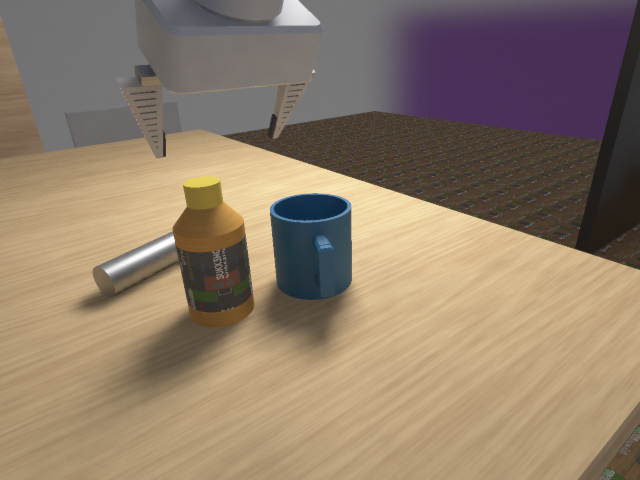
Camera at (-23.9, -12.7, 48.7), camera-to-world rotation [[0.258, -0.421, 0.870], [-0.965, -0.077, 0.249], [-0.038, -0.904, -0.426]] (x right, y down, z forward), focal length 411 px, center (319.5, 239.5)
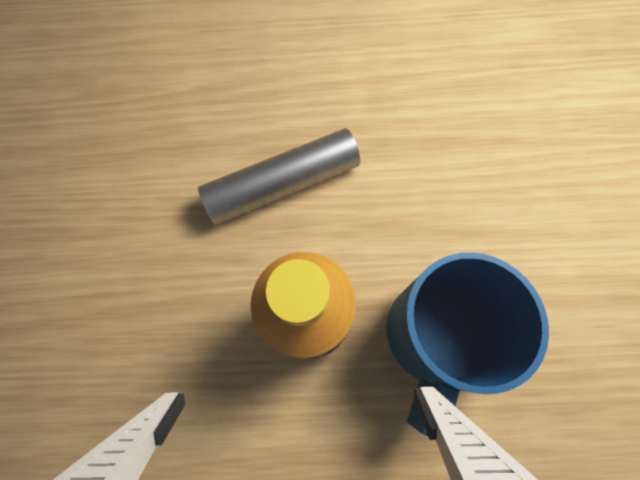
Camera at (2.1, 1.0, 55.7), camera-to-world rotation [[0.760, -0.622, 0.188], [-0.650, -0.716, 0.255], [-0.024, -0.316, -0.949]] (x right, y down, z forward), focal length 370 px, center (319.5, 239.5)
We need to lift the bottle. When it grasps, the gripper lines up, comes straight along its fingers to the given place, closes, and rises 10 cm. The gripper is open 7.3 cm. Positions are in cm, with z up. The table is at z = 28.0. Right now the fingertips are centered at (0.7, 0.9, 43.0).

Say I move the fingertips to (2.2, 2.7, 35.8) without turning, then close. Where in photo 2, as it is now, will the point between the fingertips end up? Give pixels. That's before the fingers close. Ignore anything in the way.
(309, 336)

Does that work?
No.

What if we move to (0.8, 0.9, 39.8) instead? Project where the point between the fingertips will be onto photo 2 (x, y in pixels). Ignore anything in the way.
(306, 388)

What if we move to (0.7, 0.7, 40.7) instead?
(307, 396)
